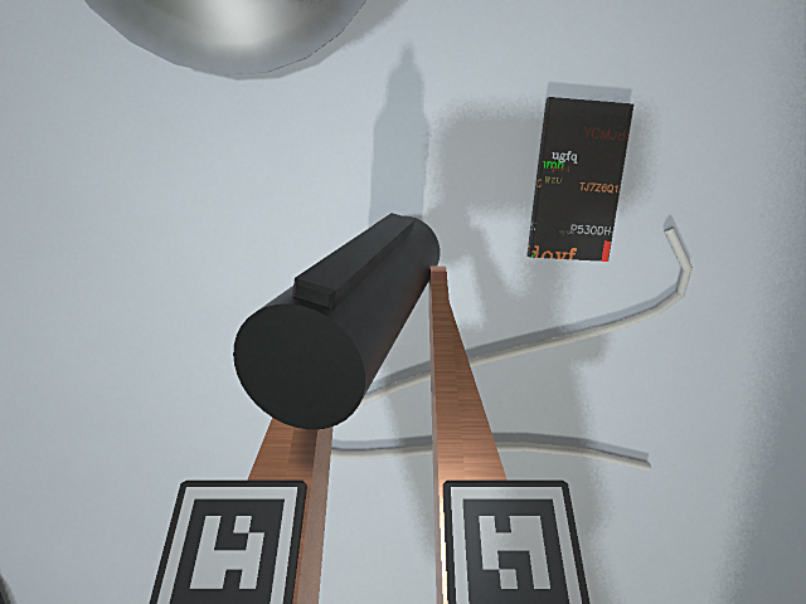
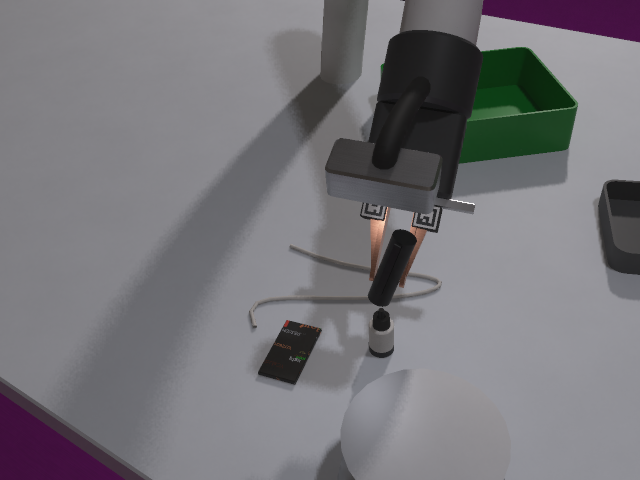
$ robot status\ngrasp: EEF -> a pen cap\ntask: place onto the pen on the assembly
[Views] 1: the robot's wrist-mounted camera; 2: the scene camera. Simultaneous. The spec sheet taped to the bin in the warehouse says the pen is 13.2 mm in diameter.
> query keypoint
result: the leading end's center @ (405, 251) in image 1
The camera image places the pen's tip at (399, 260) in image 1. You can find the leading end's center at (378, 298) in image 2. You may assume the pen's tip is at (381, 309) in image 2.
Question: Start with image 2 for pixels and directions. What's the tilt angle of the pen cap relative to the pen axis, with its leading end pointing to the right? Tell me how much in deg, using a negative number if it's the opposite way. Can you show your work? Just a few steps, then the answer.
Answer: Leading end at (378, 298)
50 mm back along its center line: (401, 244)
If it were straight, that would be at (378, 244)
The difference has a component of 23.3 px to the right
At about 1.55 px/mm, that's 23.3 / 1.55 = 15.0 mm
Its tail end leans asin(15.0 / 50) = 17° that way, so its leading end points to the left
Answer: -17
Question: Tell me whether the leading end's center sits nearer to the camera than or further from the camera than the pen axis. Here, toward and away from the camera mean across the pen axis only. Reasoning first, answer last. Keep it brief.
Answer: Leading end at (378, 298), pen at (381, 309)
Gap along the axis ≈ 15.8 mm
Pushed straight on, it lands at (379, 314)
Its miss has a component of 4.2 px nearer to the camera
Scale that way ≈ 1.03 px/mm
Offset = 4.2 / 1.03 = 4.1 mm
Answer: nearer
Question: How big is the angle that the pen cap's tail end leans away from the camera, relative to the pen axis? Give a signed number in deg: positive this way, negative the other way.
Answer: 4
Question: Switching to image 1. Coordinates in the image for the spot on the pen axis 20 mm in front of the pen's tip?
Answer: (403, 272)
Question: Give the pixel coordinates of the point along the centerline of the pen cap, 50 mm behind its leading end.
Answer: (317, 347)
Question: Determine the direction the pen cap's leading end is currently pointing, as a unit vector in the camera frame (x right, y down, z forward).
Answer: [0.22, -0.34, 0.91]
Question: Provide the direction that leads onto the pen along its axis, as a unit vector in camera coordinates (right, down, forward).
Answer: [-0.07, -0.23, 0.97]
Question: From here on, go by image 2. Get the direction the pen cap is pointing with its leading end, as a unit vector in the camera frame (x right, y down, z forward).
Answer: [-0.24, 0.76, 0.60]
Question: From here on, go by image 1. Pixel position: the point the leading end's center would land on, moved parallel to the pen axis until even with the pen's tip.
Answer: (401, 243)
